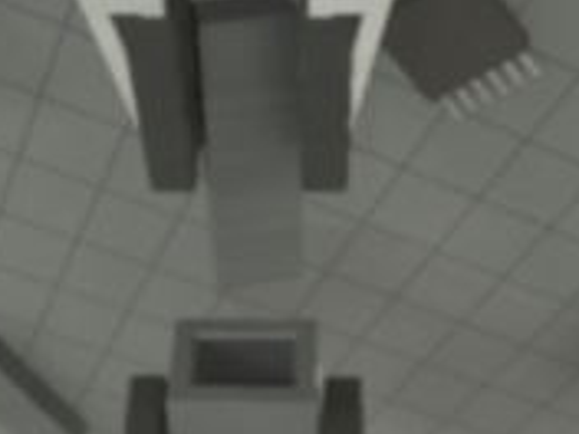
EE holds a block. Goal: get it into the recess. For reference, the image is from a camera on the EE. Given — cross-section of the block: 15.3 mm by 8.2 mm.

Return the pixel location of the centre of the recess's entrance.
(244, 358)
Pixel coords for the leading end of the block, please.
(256, 269)
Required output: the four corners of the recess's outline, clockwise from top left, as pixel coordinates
(197, 335), (294, 335), (294, 383), (192, 382)
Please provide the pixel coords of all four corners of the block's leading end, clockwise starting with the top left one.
(210, 262), (292, 249), (302, 277), (218, 291)
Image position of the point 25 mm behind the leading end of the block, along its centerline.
(251, 157)
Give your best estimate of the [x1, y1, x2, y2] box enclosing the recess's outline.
[192, 335, 294, 383]
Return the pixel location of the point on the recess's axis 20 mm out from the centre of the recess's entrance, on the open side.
(240, 285)
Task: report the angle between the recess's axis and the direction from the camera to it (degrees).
41
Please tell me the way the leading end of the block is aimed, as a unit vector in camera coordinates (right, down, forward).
[-0.01, 0.75, 0.66]
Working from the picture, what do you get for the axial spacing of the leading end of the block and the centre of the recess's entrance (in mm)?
21.6
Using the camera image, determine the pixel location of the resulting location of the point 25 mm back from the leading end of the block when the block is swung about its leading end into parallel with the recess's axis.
(252, 160)
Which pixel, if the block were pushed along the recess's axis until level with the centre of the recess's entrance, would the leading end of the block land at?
(259, 349)
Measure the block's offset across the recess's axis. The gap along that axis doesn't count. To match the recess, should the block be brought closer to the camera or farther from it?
Closer
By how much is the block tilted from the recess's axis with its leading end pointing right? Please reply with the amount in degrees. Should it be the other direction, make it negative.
0
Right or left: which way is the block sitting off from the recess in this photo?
right
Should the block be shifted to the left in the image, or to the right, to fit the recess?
It should be shifted to the left.
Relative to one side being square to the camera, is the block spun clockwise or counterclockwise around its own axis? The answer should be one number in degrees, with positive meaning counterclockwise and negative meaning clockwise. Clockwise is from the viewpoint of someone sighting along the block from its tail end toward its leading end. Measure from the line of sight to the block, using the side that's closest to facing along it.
10
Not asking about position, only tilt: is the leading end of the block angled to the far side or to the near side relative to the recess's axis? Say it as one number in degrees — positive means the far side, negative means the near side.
-2
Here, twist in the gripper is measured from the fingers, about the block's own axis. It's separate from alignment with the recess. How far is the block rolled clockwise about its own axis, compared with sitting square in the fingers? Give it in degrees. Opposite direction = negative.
-14
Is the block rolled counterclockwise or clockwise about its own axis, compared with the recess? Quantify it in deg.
14° counterclockwise
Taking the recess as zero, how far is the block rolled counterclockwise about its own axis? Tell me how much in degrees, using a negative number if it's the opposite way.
14
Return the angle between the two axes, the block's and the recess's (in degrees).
2
